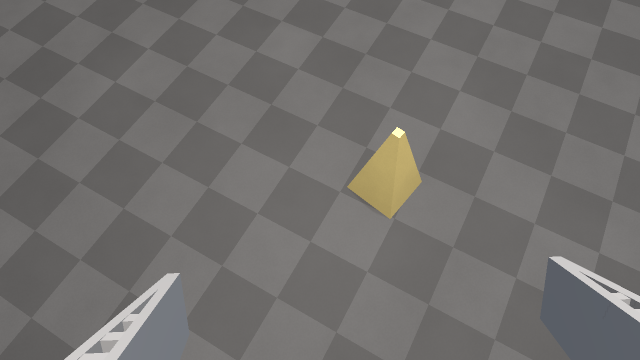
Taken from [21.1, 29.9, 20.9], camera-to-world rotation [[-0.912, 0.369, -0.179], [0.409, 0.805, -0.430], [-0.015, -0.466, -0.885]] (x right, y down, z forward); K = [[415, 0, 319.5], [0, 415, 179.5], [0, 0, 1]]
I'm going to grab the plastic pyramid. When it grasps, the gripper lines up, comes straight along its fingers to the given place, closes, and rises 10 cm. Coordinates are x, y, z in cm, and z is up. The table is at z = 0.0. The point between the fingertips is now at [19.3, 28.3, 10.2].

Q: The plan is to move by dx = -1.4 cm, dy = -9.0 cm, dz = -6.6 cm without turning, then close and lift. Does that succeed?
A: No

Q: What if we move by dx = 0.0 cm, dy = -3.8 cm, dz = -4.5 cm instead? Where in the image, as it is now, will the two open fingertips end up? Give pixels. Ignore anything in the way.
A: [193, 235] and [427, 225]

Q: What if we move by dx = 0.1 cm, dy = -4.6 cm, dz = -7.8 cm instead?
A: [206, 246] and [401, 238]
